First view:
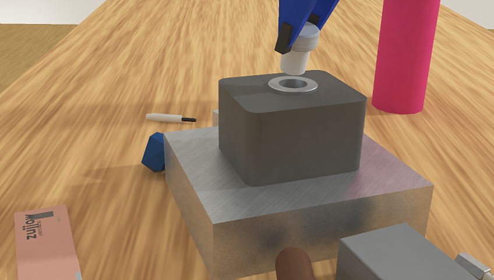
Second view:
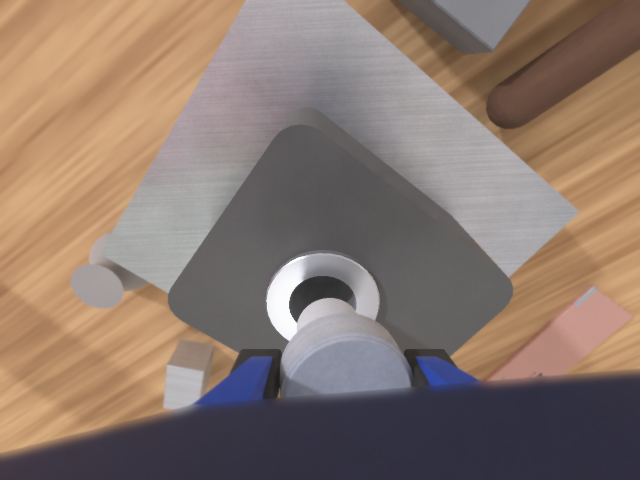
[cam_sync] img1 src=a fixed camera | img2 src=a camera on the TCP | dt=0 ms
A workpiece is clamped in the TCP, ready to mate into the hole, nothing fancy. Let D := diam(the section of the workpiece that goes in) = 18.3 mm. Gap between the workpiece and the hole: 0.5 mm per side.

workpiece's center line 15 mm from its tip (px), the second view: [337, 358]
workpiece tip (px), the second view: [328, 327]
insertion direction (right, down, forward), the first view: [-0.02, 0.91, 0.41]
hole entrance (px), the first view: [292, 83]
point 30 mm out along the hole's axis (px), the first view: [295, 38]
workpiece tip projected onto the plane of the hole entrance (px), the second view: [327, 305]
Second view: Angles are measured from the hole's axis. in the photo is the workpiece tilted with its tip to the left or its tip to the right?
left
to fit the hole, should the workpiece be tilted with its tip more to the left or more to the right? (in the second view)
right
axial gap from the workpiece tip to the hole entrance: 10.2 mm
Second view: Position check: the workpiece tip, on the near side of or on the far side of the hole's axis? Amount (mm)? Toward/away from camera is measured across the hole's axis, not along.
far side, 0.2 mm
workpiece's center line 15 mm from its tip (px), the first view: [296, 48]
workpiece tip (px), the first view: [292, 69]
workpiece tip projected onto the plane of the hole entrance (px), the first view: [291, 84]
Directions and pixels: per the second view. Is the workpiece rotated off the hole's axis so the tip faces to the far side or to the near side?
far side
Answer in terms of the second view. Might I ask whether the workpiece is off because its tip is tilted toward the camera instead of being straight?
No
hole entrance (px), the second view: [322, 305]
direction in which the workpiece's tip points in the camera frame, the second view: [-0.11, -0.23, 0.97]
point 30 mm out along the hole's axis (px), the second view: [323, 385]
